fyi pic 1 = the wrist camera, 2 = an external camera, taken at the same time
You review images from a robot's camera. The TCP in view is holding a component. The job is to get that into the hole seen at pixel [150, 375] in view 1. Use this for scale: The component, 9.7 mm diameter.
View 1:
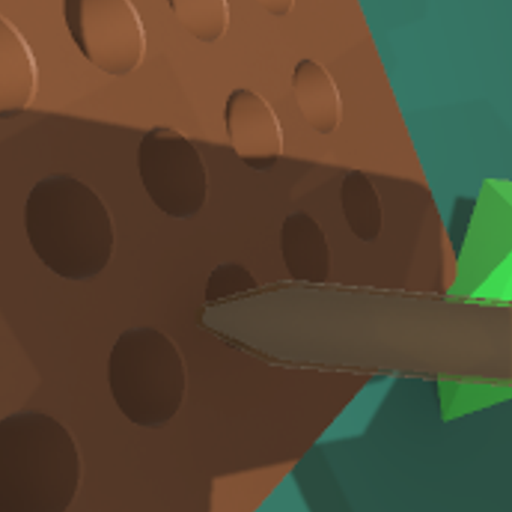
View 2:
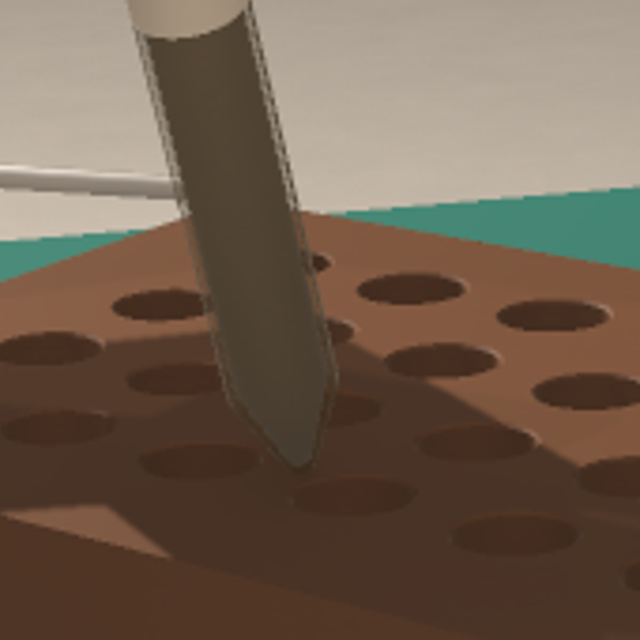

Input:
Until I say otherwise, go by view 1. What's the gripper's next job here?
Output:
Tilt the component's back end 17° toward the top of the picture and 13° to the near side, pivoting on its tip. Shift the component 5.3 mm toward the bottom of the picture and 8.4 mm to the near side. Then push it straight in.
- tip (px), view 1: (199, 315)
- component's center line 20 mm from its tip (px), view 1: (383, 332)
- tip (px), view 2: (301, 466)
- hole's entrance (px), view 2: (200, 459)
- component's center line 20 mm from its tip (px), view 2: (256, 280)
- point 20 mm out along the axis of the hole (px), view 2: (188, 239)
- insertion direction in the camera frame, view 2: [0.08, 0.97, 0.25]
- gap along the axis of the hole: 0.6 mm
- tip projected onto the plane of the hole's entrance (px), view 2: (302, 472)
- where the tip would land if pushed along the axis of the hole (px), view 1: (195, 316)

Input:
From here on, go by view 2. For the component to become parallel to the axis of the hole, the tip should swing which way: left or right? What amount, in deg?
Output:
left, 9°
